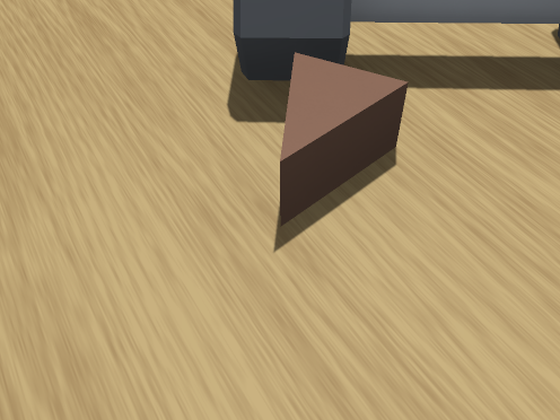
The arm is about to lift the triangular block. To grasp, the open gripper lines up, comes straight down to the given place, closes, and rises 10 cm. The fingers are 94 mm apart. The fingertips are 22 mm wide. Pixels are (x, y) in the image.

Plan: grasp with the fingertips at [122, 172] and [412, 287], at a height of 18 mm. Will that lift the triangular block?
No.
